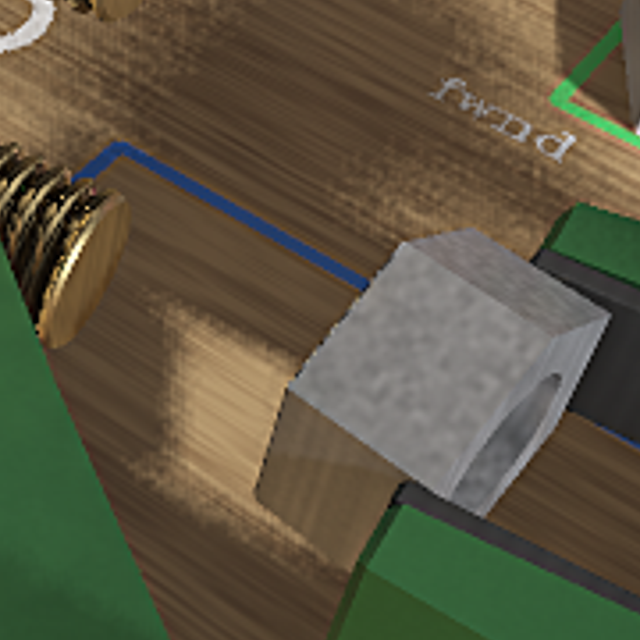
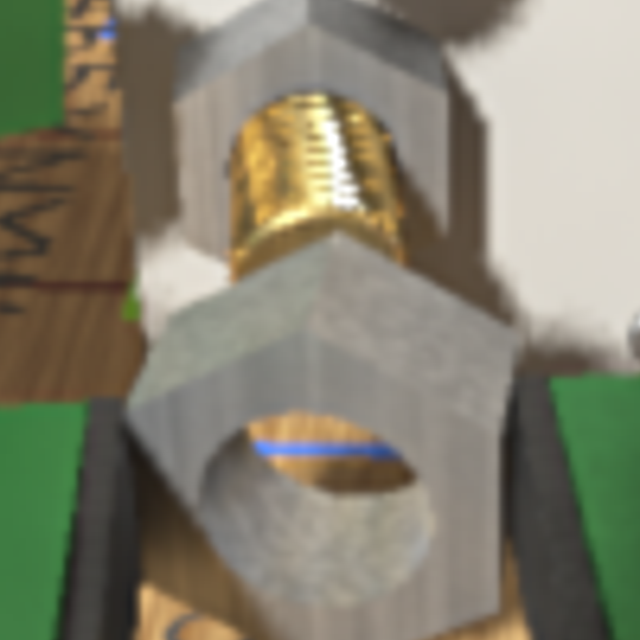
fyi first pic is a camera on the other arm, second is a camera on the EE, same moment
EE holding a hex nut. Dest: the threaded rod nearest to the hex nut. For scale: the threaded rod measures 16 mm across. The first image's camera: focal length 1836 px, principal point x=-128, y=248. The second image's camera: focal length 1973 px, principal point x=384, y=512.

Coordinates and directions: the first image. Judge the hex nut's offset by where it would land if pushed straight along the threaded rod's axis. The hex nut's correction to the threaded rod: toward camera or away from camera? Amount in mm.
Away from camera, 1.9 mm.

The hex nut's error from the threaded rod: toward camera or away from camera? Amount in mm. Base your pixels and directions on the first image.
Toward camera, 1.9 mm.

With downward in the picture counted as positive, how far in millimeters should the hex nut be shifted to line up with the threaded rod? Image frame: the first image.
+3.6 mm

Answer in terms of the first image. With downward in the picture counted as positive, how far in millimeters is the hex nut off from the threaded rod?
-3.6 mm

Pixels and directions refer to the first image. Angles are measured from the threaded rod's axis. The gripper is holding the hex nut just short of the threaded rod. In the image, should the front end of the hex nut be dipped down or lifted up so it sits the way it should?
down

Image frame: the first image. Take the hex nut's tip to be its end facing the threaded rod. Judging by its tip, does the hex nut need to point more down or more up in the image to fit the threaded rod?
down

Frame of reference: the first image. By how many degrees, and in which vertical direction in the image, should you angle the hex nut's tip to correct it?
9° down

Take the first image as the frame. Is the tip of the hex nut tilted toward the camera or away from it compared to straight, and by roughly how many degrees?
Away from the camera, 8°
